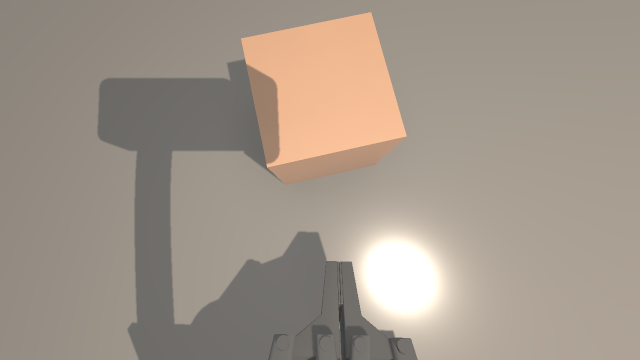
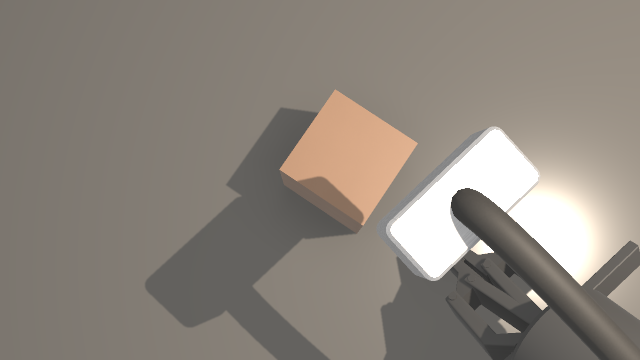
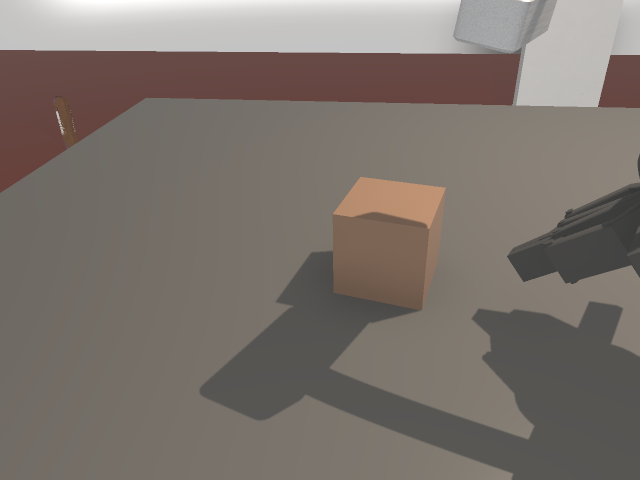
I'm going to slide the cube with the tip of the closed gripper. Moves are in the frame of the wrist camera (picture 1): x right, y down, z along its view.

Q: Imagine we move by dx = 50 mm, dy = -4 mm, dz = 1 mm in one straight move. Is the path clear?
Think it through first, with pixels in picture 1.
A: Path of the gripper's tip: (337, 271) to (440, 261)
Height above the table: 33 mm to 33 mm
Nothing is in the way.
Answer: Yes

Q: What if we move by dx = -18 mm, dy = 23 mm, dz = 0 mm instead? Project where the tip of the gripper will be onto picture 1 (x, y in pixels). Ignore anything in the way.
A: (301, 319)

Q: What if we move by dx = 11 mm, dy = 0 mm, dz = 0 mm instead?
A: (361, 271)
